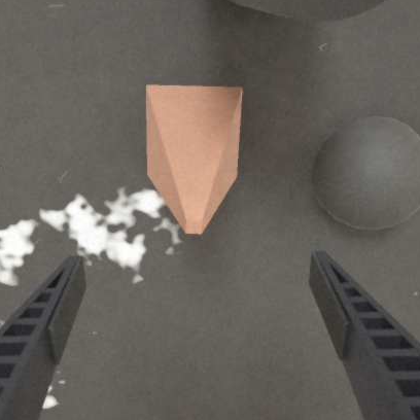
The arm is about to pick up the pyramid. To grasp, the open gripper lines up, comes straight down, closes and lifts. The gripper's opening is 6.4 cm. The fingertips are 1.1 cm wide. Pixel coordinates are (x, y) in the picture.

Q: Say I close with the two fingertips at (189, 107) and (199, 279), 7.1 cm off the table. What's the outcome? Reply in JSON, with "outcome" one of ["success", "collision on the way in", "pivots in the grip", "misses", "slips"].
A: {"outcome": "success"}
